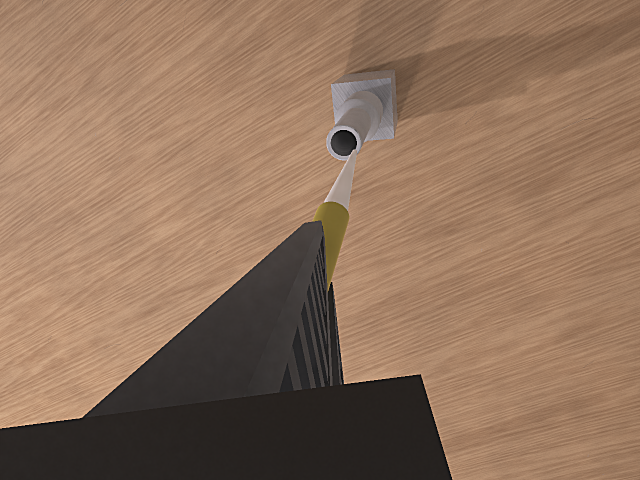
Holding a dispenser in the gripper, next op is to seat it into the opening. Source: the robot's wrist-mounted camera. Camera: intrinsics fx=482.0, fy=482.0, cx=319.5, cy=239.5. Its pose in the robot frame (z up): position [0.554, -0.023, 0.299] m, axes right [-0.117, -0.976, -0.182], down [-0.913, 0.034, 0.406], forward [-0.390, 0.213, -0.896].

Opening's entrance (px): [343, 143]
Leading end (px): [354, 151]
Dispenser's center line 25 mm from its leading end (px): [342, 188]
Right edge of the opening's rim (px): [356, 143]
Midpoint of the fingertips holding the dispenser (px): [320, 261]
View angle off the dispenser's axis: 29°
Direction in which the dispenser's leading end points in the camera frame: [0.22, -0.61, 0.76]
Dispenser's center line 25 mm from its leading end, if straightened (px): [345, 170]
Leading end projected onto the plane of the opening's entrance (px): [358, 143]
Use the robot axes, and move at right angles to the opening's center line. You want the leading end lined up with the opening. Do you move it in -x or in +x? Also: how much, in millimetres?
0.7 mm +x
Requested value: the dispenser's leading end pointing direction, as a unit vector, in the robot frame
[0.23, -0.07, -0.97]
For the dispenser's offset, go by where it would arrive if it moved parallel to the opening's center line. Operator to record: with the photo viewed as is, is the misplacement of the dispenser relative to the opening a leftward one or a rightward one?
Rightward
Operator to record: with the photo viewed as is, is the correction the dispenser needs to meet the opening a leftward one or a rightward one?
Leftward
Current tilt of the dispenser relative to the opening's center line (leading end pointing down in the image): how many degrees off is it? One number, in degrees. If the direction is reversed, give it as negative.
-14
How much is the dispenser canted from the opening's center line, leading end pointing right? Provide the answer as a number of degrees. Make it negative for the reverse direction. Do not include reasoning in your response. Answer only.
+2
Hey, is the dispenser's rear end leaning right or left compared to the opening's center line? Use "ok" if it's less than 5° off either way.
ok
